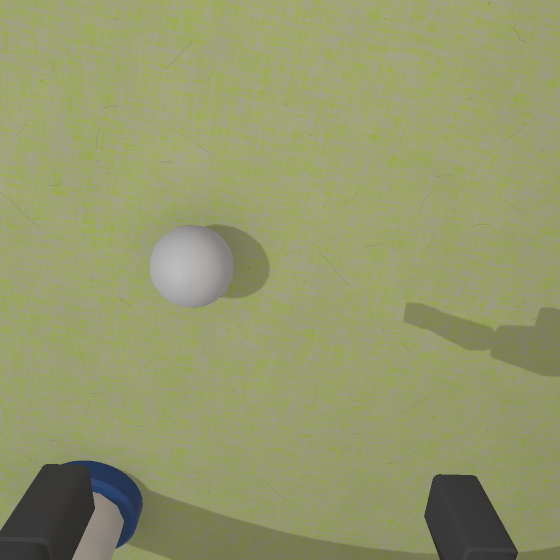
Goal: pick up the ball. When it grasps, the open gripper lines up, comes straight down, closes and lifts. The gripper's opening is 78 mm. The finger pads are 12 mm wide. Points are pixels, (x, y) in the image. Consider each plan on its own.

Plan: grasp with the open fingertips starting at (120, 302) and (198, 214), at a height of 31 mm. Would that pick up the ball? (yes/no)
no

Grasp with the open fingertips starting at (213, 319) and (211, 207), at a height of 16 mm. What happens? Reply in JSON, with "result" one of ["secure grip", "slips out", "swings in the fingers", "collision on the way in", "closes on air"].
{"result": "secure grip"}

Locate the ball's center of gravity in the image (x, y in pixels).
(192, 266)

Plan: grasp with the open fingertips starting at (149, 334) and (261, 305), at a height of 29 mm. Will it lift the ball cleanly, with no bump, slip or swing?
No

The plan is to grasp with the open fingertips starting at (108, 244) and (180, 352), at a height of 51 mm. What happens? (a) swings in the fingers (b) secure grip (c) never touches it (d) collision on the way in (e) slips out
c

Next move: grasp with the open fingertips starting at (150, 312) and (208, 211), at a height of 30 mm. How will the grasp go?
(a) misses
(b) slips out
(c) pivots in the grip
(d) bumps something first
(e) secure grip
e

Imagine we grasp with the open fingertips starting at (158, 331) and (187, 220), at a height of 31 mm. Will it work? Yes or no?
Yes

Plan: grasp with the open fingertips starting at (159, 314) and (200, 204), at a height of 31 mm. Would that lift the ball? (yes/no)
yes

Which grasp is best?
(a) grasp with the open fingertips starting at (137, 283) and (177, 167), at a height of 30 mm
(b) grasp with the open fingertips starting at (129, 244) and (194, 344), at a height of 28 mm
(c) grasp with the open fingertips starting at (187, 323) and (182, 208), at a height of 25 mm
(c)
